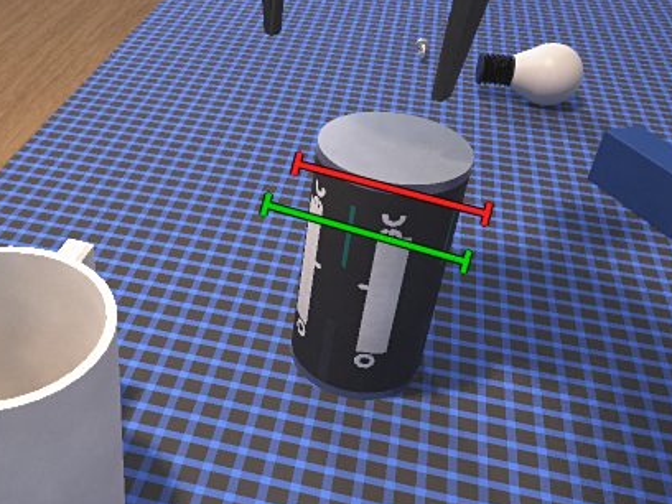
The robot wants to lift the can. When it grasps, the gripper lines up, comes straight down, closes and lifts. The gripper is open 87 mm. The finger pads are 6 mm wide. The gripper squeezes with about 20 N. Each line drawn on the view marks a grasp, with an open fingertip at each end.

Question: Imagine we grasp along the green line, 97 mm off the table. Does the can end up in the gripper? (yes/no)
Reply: no
